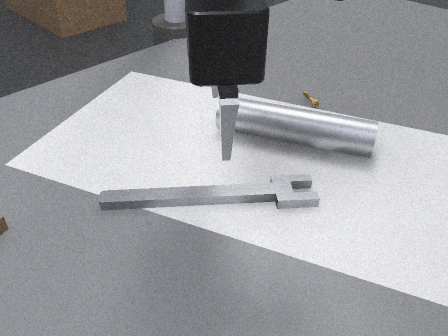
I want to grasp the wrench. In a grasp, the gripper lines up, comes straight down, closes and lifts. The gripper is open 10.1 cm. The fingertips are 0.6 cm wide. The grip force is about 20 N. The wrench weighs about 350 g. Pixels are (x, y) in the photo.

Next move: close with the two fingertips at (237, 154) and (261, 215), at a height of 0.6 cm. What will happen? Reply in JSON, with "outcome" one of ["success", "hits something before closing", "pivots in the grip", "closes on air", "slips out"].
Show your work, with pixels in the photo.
Way in: clear.
The fingers overlap it by 0.4 cm from their tips.
Width at the pads: 1.7 cm
Once gripped, the pads press on it head-on.
Weight: about 350 g
Center of mass: (218, 194), 3.4 cm horizontally from the middle of where it's gripped
The pads can hold that.
Answer: {"outcome": "success"}
